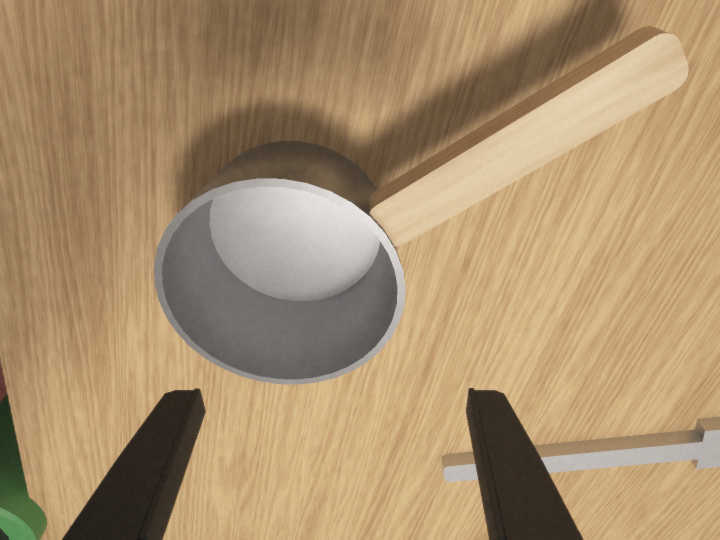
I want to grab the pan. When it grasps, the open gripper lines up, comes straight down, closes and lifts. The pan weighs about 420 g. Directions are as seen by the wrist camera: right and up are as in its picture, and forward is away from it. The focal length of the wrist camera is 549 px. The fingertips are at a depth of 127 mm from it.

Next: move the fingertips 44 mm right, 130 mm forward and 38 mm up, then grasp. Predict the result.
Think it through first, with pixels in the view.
Open fingertips: (376, 252) and (507, 251)
Their height above the table: 39 mm
Way in: clear.
The fingers overlap it by 21 mm from their tips.
Width at the pads: 5 mm
Once gripped, the pads press on it head-on.
Weight: about 420 g
Center of mass: (305, 243), 44 mm horizontally from the middle of where it's gripped
The pads can hold that.
Answer: It's held firmly, and lifts cleanly.

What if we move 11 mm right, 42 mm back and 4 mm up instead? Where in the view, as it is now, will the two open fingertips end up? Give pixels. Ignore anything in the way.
(193, 440) and (590, 441)

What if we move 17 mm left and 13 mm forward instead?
(152, 387) and (390, 387)
